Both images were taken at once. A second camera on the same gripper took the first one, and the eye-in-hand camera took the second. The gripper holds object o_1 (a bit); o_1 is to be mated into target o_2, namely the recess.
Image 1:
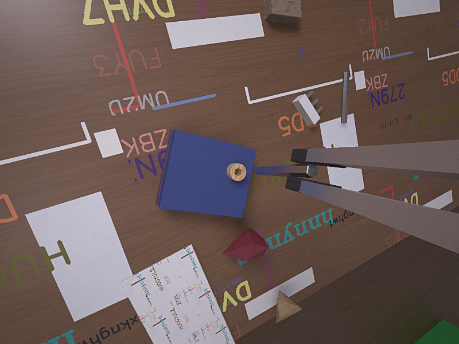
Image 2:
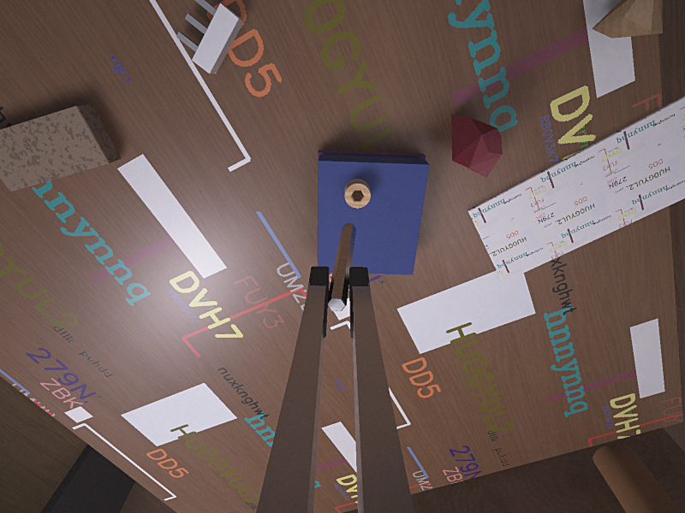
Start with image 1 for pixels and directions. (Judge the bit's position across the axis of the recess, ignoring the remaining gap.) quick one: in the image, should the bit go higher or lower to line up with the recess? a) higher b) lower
b
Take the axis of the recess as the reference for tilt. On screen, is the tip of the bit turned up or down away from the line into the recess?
down
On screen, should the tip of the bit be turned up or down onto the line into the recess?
up
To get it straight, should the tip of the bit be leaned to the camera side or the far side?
Lean it 4° to the camera side.
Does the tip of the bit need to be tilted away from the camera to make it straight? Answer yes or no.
no
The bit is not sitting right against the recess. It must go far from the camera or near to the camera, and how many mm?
Far from the camera, by 5 mm.
